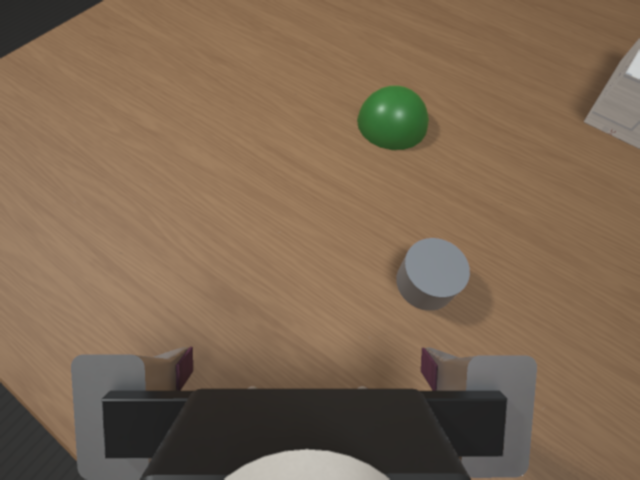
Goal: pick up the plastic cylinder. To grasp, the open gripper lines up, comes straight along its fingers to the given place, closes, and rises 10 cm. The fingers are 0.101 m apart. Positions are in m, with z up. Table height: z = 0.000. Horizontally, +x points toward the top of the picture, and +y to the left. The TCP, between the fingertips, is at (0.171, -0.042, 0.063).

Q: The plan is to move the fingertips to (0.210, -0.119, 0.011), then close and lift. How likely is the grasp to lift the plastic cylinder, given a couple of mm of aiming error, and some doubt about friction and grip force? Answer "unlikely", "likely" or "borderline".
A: unlikely

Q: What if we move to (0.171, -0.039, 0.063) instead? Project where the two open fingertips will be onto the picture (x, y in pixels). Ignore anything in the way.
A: (185, 358) and (413, 359)

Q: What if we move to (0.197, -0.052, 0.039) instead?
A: (233, 316) and (422, 317)

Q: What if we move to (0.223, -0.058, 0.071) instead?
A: (238, 245) and (443, 247)

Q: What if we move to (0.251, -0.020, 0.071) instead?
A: (171, 196) and (364, 199)

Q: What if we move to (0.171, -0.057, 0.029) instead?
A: (240, 371) and (432, 372)

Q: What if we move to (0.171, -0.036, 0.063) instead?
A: (180, 358) and (408, 359)
